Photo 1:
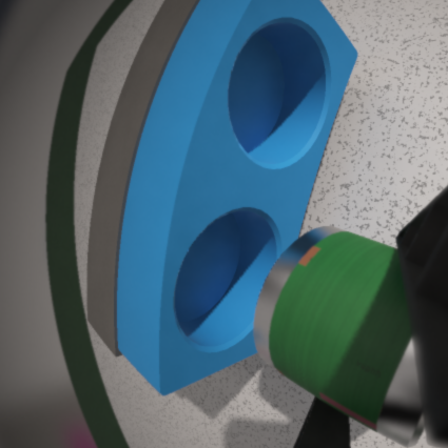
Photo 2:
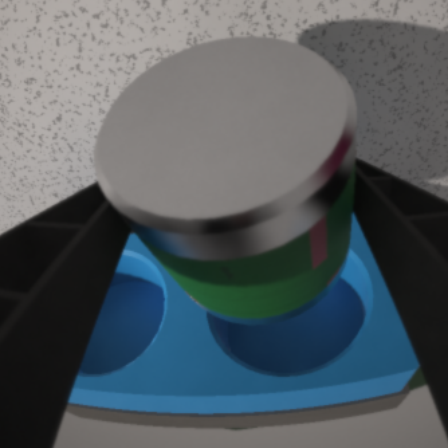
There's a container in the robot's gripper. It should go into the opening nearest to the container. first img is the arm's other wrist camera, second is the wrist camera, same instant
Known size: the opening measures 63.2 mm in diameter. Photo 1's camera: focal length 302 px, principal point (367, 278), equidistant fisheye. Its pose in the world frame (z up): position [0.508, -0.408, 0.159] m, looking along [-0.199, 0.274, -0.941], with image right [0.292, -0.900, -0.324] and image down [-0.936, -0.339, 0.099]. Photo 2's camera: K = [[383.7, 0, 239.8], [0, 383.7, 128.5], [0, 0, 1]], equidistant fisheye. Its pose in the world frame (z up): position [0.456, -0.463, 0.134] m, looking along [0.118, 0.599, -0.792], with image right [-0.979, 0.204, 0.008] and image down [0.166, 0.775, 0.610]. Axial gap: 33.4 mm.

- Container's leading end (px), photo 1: (307, 298)
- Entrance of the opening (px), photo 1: (235, 283)
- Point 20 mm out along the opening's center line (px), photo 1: (270, 300)
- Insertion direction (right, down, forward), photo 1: [-0.90, -0.34, 0.27]
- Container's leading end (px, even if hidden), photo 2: (260, 241)
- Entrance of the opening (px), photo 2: (288, 296)
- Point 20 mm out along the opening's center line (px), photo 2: (282, 272)
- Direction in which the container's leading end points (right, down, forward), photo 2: [0.20, 0.69, 0.69]
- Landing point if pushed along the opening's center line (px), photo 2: (273, 287)
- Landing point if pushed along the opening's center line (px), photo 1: (246, 270)
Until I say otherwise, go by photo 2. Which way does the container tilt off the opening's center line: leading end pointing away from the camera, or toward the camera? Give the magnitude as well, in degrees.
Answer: Away, 7°
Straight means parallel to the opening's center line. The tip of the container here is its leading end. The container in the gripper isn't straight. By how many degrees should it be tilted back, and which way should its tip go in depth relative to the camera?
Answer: 7°, tip toward the camera
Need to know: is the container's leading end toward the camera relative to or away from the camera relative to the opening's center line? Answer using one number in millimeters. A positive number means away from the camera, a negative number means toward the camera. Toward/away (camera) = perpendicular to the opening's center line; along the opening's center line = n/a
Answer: 6.1
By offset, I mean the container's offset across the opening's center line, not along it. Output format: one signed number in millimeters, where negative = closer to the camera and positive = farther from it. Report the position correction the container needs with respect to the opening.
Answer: -6.1
